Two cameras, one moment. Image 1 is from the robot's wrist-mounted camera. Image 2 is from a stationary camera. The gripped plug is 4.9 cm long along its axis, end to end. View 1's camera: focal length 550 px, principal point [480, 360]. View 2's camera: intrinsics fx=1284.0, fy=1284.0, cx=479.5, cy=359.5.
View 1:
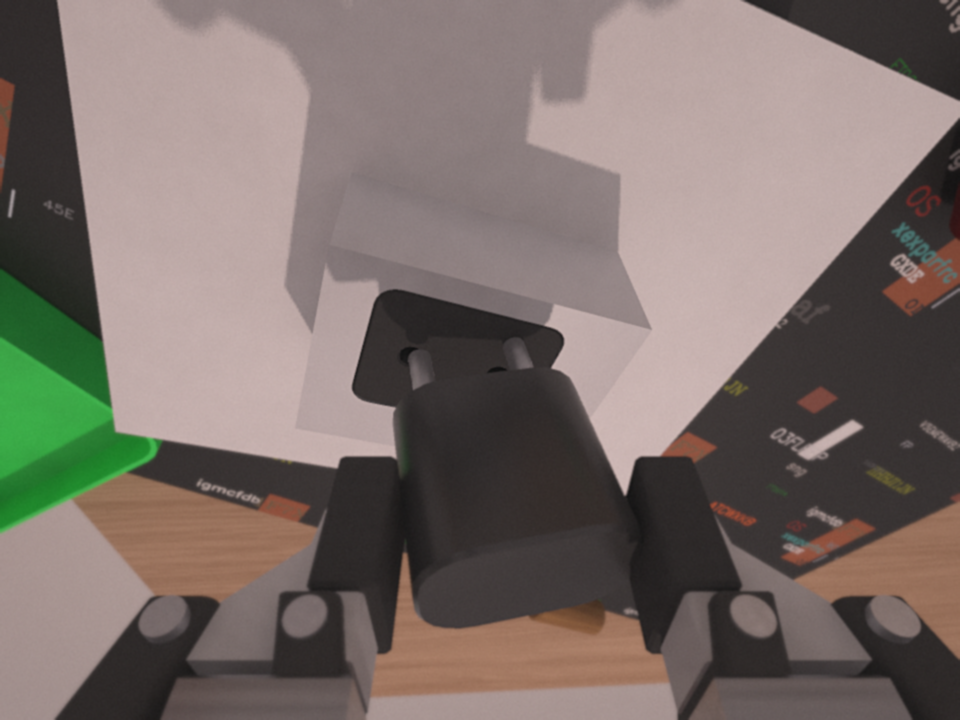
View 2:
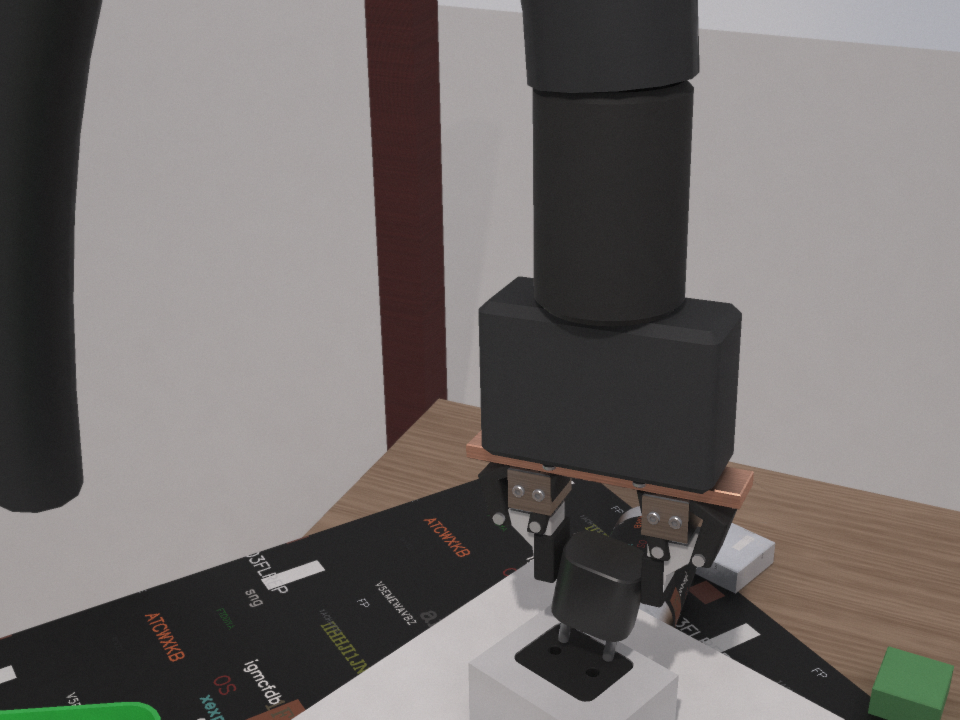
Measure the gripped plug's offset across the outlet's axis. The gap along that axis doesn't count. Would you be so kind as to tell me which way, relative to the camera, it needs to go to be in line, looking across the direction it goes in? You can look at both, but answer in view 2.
Toward the camera
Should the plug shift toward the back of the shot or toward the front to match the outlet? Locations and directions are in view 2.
Toward the front
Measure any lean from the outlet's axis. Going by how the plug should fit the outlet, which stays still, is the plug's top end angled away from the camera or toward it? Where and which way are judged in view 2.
The top end is angled 4 degrees toward the camera.
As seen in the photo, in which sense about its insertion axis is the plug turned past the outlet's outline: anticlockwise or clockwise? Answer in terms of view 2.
anticlockwise
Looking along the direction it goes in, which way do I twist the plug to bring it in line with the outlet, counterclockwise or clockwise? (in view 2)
Twist it 19° clockwise.
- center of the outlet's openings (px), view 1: [455, 366]
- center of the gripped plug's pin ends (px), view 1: [466, 350]
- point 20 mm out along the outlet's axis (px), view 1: [456, 441]
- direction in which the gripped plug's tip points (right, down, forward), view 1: [-0.20, -0.67, 0.72]
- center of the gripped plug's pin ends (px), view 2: [585, 649]
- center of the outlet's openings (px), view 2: [573, 660]
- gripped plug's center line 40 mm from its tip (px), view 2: [603, 572]
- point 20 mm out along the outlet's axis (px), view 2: [574, 620]
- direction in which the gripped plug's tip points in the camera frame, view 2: [-0.13, 0.84, 0.52]
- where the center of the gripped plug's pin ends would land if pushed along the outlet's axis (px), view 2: [585, 652]
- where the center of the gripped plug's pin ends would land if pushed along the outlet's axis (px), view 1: [466, 344]
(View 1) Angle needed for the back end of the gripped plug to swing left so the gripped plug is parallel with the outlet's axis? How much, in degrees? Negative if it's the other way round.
9
